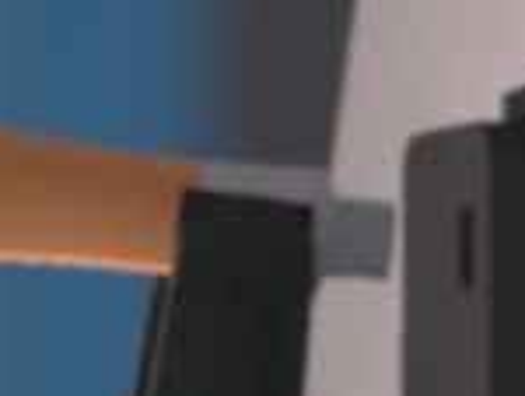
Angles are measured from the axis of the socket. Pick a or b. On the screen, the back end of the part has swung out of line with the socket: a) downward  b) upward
b
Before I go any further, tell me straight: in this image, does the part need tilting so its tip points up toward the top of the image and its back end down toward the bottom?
Yes
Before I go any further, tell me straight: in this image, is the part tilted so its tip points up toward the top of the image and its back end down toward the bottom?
No
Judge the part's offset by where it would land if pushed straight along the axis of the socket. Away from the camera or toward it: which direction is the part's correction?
Toward the camera.
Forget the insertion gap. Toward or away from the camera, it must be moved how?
Toward the camera
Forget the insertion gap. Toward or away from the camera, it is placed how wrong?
Too far away from the camera
